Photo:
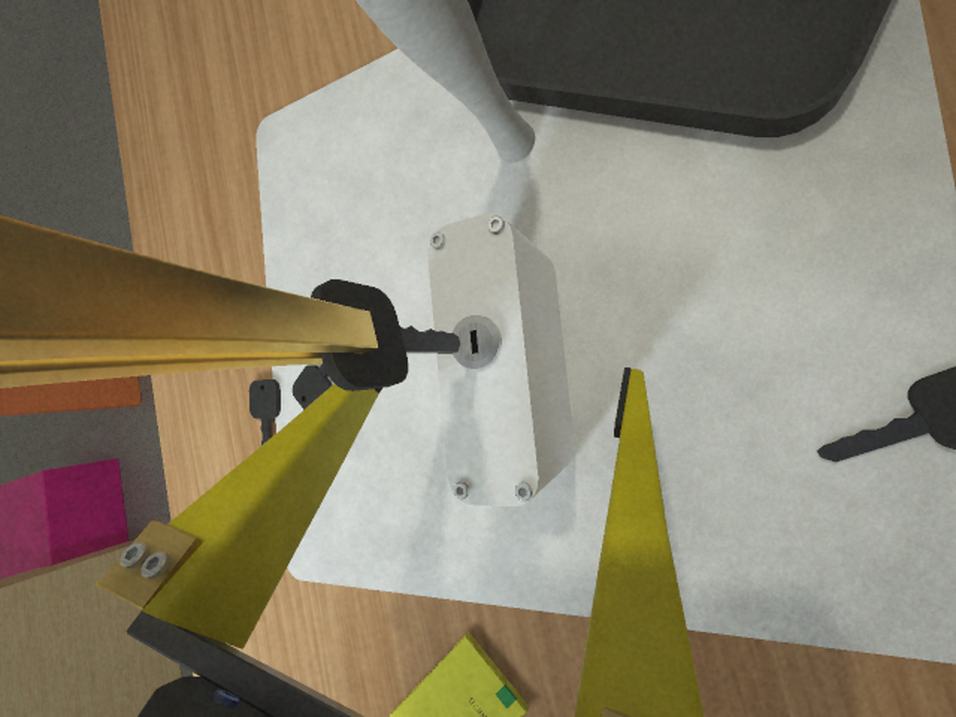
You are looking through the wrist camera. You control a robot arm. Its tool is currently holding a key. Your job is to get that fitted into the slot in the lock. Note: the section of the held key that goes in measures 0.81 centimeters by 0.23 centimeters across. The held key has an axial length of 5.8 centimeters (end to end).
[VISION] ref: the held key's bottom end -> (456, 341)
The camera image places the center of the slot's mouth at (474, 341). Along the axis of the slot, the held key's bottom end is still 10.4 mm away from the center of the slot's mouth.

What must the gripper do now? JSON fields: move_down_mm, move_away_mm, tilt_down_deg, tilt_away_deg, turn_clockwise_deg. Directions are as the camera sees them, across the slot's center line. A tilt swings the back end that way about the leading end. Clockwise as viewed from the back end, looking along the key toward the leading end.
{"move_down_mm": -0.5, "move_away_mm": -1.6, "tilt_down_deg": -2, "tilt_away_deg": -2, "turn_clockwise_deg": 10}
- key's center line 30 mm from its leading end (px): (402, 338)
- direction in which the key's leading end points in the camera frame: [0.45, -0.01, 0.89]
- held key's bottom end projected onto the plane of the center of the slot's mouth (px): (470, 342)
